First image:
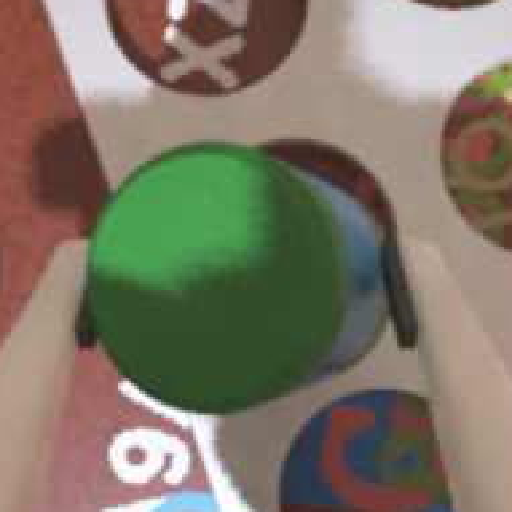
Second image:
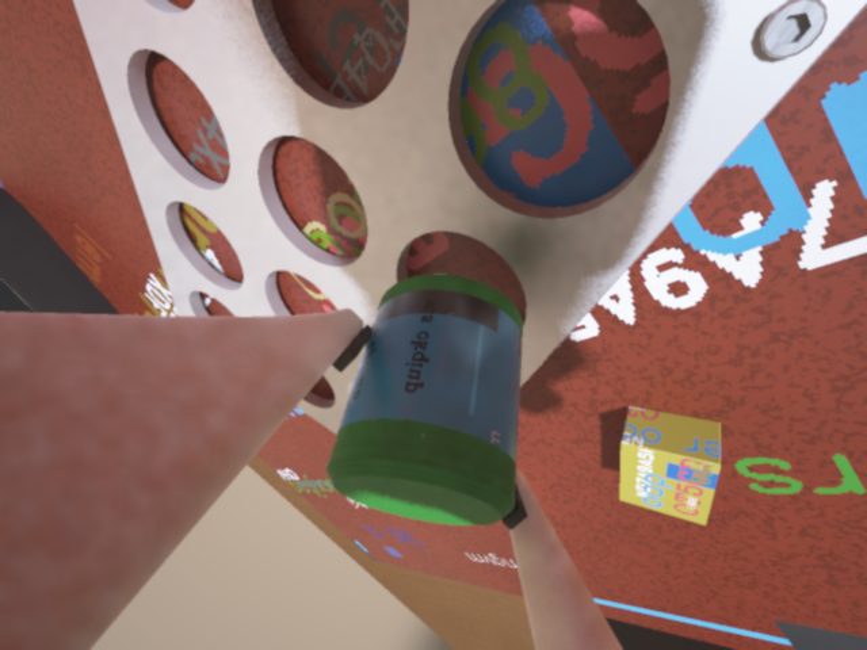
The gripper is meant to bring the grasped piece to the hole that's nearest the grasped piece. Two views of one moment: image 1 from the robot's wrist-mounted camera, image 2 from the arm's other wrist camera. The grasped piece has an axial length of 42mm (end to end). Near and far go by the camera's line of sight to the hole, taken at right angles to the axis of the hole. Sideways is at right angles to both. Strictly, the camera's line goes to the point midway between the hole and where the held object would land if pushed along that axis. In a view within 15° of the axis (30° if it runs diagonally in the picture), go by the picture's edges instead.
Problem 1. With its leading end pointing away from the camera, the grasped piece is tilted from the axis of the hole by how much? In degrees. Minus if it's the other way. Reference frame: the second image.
-2.8
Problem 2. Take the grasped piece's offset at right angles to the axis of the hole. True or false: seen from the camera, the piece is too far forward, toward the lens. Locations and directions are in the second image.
True
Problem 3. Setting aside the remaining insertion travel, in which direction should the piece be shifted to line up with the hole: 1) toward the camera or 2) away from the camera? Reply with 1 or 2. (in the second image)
2
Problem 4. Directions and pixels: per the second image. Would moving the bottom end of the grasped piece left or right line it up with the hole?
left
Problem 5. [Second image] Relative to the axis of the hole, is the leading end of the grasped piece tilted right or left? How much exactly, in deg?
left, 20.8°
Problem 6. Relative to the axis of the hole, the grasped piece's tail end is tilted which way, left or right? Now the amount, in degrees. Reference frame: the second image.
right, 20.8°
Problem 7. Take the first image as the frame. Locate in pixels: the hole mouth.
(294, 241)
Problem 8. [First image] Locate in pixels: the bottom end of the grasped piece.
(299, 283)
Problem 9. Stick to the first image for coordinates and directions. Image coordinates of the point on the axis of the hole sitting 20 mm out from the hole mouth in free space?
(301, 229)
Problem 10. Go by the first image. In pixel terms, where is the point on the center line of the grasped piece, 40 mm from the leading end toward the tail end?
(202, 278)
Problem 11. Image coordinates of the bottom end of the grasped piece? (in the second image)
(450, 317)
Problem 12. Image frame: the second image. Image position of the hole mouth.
(457, 296)
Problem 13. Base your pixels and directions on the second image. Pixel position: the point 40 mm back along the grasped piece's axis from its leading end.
(418, 494)
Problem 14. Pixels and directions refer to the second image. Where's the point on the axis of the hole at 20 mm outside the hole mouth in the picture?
(422, 341)
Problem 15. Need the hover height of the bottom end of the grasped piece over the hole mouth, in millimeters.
15.7 mm
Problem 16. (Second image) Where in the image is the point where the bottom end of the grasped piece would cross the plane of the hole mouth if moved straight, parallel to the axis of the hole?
(476, 282)
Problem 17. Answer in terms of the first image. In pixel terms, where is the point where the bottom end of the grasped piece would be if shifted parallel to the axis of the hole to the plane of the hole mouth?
(293, 286)
